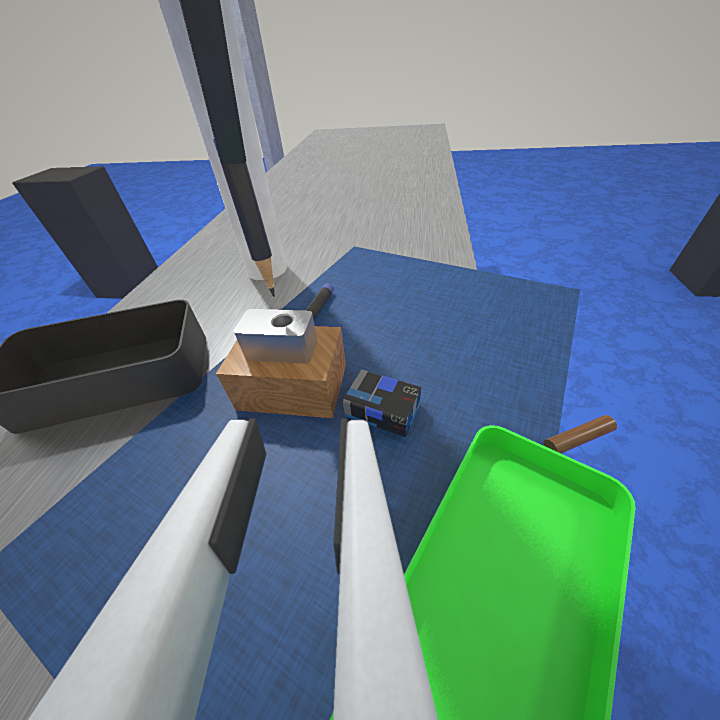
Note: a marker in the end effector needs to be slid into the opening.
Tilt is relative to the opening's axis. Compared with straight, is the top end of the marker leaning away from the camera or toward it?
Away
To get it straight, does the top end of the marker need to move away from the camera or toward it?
Toward
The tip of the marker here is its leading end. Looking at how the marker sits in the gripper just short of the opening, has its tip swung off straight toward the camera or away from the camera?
Its tip has swung 5.3° toward the camera.
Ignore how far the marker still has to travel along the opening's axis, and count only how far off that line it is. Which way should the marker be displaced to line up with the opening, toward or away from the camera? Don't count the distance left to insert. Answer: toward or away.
toward
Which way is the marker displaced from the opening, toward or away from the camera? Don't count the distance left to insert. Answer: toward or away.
away
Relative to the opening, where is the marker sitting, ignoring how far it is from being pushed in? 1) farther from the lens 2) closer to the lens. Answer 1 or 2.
1
